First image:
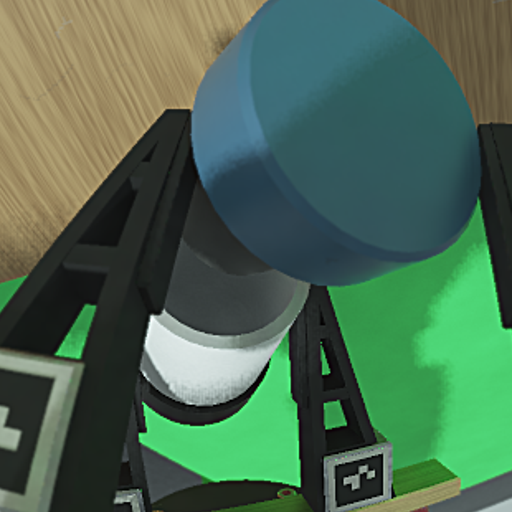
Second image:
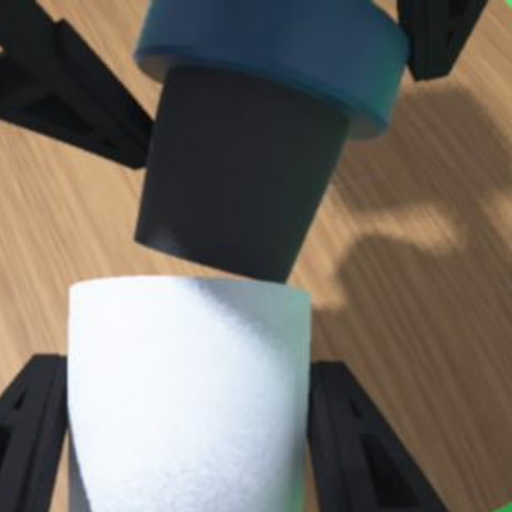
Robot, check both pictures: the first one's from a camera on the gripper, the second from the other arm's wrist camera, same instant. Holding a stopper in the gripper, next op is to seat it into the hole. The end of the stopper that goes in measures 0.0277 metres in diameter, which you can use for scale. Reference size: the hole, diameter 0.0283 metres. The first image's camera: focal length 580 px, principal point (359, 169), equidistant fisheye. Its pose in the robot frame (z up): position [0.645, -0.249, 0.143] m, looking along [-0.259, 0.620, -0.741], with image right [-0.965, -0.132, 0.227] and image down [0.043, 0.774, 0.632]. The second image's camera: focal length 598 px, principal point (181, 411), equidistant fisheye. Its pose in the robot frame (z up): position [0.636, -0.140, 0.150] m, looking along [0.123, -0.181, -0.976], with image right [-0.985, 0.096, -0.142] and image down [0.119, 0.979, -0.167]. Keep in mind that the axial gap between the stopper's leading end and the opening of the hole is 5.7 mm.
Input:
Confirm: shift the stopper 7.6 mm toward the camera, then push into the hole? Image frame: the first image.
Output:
No. Tilt the stopper's back end 19 deg left and 7 deg away from the camera, pivoting on its leading end. Then make that move, and guide it straight in.
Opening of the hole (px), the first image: (222, 261)
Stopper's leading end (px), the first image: (235, 210)
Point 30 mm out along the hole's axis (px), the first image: (253, 160)
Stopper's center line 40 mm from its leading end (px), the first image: (377, 110)
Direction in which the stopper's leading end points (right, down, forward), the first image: [-0.60, 0.36, 0.71]
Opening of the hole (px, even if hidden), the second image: (190, 292)
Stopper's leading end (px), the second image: (210, 260)
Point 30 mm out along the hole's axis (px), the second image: (195, 93)
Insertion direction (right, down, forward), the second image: [-0.02, 1.00, 0.09]
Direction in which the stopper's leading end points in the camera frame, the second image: [-0.27, 0.90, 0.33]
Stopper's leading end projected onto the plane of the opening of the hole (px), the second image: (209, 297)
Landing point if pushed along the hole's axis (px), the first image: (230, 226)
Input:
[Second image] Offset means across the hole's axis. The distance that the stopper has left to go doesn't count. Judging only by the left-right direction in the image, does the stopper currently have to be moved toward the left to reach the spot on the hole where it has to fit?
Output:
Yes
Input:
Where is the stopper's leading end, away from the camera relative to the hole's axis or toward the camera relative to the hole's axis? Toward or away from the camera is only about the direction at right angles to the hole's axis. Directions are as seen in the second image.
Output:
Away
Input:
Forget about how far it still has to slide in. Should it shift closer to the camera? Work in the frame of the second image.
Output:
Yes
